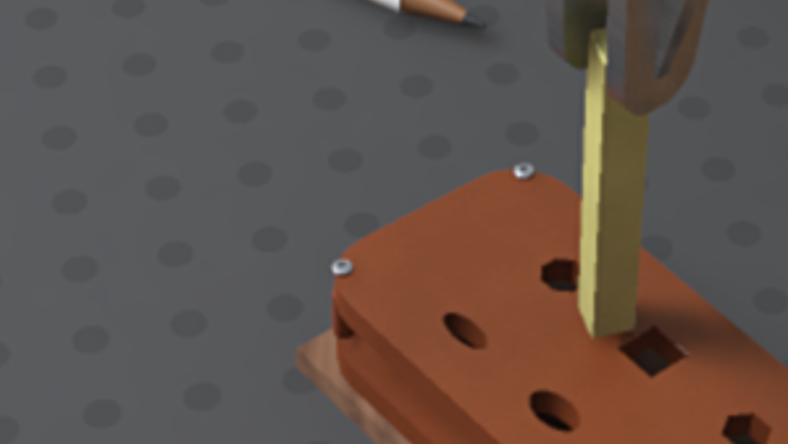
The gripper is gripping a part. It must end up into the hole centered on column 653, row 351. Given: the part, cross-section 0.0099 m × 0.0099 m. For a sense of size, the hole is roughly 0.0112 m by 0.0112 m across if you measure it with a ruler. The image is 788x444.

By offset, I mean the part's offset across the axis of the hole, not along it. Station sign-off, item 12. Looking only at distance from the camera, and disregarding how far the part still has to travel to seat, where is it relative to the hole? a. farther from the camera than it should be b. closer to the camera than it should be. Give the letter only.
a
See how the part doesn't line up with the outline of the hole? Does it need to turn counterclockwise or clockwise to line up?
counterclockwise
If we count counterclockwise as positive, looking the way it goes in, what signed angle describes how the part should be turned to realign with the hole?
24°
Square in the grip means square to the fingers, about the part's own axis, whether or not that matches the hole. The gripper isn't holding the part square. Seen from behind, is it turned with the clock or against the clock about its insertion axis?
It's turned with the clock.
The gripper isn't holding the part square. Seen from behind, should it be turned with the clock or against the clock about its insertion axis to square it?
It should be turned against the clock.
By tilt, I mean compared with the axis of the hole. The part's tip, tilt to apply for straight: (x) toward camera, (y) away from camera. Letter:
x
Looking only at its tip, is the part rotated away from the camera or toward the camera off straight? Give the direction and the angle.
Away from the camera, 2°
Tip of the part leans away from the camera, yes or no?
Yes
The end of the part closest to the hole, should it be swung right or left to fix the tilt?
It should be swung left.
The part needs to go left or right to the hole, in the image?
Right
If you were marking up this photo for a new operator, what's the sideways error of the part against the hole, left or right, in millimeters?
Left, 11 mm
